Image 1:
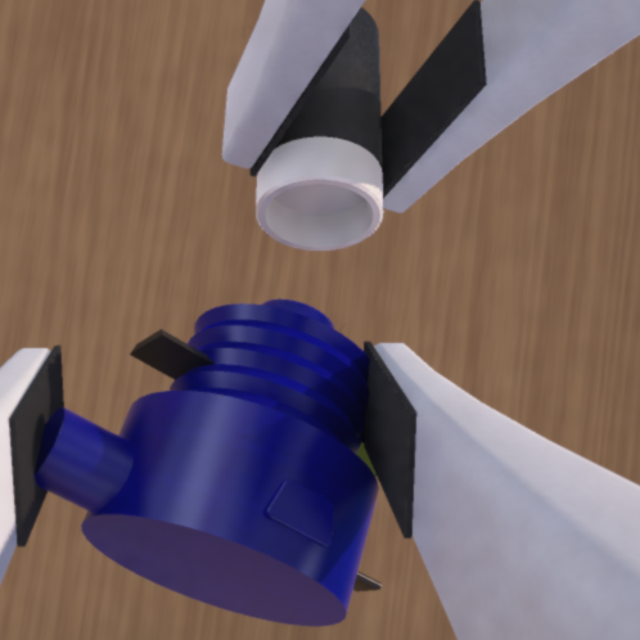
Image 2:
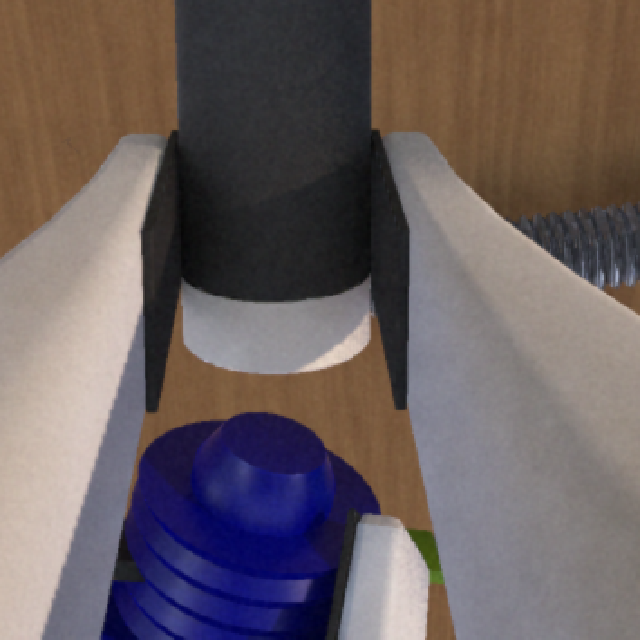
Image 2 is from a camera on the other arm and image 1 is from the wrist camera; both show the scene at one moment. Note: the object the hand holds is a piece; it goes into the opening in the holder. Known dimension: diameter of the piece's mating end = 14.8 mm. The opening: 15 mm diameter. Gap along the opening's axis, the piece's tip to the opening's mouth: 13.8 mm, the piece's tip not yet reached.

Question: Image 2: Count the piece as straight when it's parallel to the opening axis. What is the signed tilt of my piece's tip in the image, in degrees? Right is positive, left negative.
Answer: 14°
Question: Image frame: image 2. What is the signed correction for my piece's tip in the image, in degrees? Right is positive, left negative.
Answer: -14°
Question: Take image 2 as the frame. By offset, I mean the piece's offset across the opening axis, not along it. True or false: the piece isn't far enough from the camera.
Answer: False
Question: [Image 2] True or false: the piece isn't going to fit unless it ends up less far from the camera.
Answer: True
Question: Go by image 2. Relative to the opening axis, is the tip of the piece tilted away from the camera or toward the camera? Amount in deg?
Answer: Toward, 5°
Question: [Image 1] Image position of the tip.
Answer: (296, 321)
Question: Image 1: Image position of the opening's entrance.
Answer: (318, 217)
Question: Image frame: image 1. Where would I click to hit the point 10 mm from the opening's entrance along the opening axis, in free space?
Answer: (317, 278)
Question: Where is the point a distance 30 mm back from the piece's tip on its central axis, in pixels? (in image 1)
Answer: (228, 524)
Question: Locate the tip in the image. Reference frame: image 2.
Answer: (274, 442)
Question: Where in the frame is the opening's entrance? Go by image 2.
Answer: (276, 337)
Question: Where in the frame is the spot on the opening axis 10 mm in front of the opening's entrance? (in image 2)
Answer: (277, 435)
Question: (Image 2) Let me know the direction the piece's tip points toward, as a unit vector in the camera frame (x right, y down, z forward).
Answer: [0.24, -0.93, -0.28]
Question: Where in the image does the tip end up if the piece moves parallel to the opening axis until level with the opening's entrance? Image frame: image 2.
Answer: (272, 314)
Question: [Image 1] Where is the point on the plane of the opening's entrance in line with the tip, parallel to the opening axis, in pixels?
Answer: (298, 238)
